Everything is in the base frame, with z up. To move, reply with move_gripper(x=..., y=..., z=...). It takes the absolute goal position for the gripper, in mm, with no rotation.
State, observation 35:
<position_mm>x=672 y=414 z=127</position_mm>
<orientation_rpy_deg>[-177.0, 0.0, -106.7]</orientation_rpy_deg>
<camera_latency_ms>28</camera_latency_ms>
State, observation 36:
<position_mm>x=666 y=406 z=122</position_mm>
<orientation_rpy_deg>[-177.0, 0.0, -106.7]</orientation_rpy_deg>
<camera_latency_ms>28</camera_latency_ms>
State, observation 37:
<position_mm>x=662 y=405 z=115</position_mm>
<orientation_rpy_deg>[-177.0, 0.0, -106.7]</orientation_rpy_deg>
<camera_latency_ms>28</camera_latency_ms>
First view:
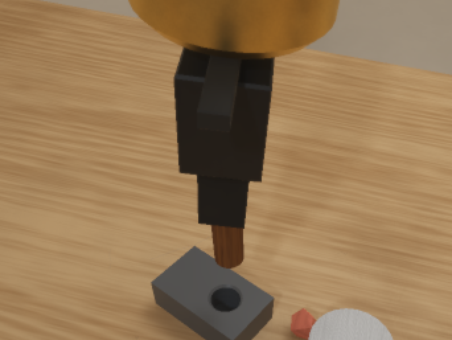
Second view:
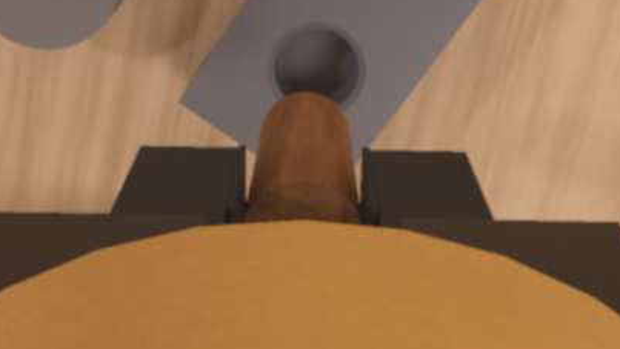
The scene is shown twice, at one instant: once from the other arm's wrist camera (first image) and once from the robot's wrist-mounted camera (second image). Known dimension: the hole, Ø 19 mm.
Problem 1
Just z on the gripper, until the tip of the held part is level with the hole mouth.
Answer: move_gripper(x=662, y=405, z=71)
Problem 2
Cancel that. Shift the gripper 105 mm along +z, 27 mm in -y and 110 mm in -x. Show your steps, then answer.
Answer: Now at x=662 y=405 z=115
Move by x=-110 y=-27 z=105
x: 662 - 110 = 552
y: 405 - 27 = 378
z: 115 + 105 = 220
So: move_gripper(x=552, y=378, z=220)
